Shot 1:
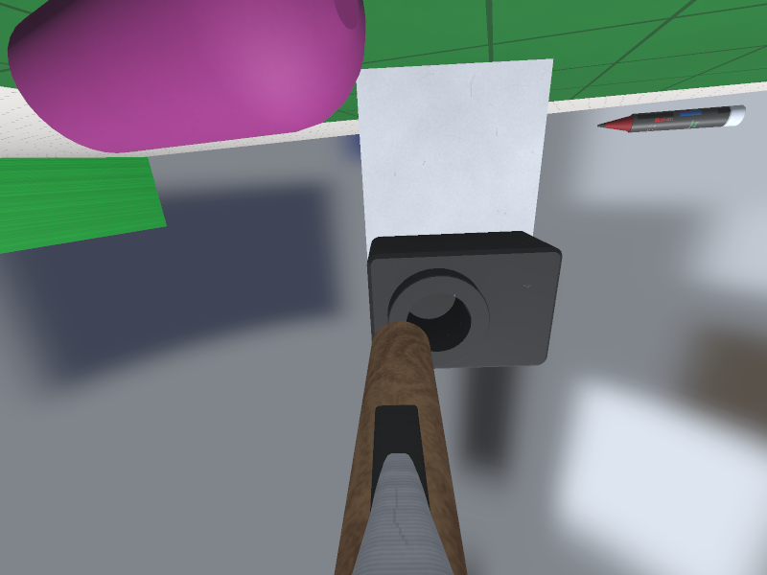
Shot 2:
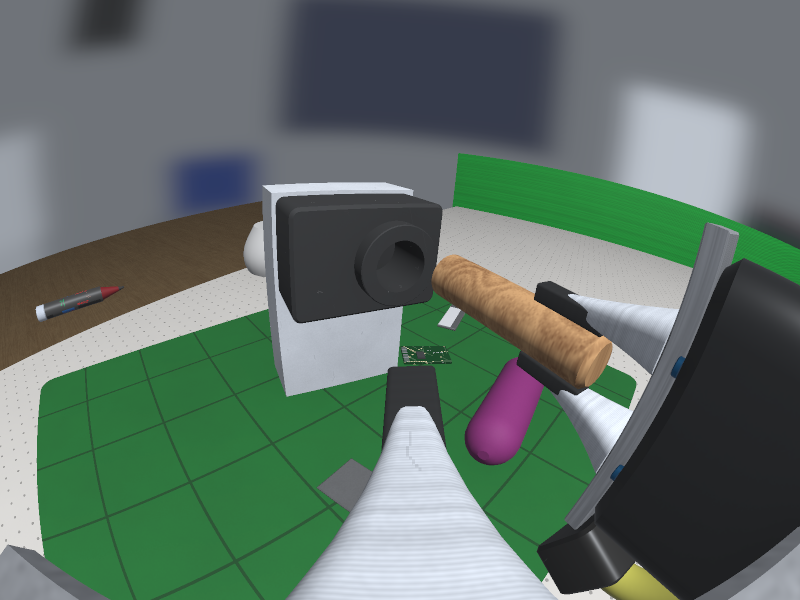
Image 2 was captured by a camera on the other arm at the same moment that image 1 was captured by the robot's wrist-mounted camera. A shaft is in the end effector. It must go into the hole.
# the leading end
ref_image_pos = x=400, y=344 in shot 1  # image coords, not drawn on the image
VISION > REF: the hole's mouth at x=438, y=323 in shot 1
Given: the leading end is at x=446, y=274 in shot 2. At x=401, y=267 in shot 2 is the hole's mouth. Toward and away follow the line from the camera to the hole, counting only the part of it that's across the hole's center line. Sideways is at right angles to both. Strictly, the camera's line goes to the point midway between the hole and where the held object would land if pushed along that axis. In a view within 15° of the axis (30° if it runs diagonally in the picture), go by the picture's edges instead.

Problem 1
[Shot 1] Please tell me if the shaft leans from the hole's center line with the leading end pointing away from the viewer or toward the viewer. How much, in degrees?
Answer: 1° away
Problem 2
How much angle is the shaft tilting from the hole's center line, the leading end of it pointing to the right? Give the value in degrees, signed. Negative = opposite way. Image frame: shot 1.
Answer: +2
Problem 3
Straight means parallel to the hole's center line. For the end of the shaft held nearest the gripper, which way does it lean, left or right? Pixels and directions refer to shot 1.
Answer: left
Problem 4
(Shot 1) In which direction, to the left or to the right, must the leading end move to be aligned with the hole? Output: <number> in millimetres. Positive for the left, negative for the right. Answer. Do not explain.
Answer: -14
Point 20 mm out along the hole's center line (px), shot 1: x=448, y=353
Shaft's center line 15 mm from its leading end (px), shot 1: x=400, y=371
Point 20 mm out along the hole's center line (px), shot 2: x=426, y=284
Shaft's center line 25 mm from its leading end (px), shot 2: x=488, y=297
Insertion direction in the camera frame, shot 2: [-0.48, -0.40, 0.78]
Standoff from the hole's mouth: 13 mm
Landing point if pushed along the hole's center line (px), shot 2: x=429, y=263
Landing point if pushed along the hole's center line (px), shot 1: x=399, y=325
